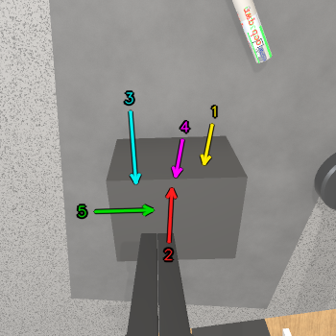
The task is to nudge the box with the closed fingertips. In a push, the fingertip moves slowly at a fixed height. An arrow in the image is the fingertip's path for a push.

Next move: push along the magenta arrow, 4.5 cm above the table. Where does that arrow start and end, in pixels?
From (182, 140) to (175, 175)

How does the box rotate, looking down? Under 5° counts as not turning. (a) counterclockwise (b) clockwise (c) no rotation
c
